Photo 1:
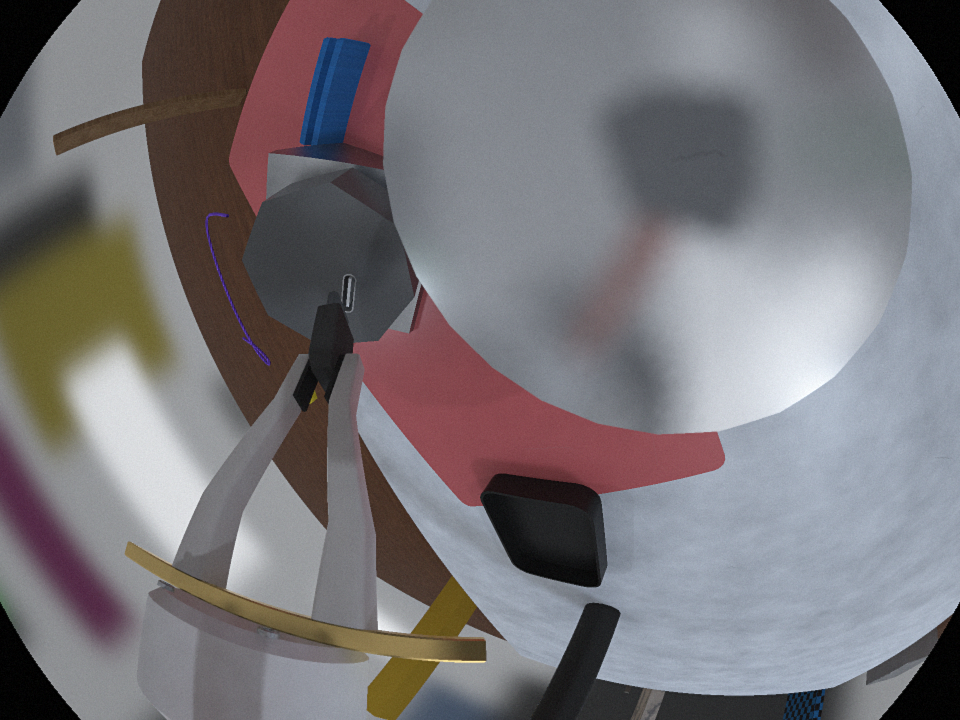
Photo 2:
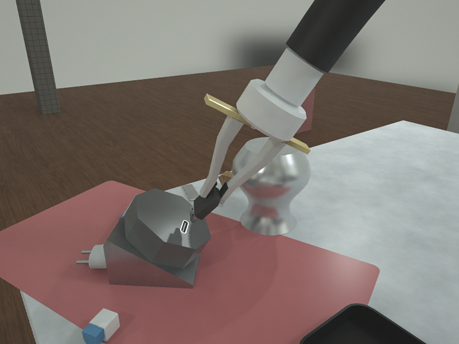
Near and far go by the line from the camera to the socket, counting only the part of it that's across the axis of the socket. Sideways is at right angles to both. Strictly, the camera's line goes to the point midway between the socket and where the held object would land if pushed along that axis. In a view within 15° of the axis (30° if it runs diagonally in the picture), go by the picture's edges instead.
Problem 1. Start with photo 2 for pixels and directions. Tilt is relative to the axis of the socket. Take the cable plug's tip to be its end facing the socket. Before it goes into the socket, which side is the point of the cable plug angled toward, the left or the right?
It's angled toward the left.
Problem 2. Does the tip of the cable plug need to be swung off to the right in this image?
Yes.
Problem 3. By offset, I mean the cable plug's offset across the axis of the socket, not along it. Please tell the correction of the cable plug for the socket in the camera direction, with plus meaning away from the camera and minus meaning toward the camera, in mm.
-2 mm
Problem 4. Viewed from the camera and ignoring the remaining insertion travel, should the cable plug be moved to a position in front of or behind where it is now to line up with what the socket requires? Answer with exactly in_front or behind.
in_front
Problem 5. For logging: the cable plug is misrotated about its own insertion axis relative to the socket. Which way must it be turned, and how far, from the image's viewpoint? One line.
clockwise 18 degrees
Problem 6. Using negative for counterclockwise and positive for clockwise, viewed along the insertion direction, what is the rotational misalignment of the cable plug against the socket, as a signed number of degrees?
-18°
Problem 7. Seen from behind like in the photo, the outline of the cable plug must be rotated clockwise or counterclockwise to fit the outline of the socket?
clockwise
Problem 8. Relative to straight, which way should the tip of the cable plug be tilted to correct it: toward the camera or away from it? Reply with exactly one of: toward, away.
toward
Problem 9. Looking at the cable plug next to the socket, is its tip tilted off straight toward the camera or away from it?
Its tip is tilted off away from the camera.
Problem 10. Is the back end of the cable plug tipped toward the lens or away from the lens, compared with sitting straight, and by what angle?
Toward the lens, 3°
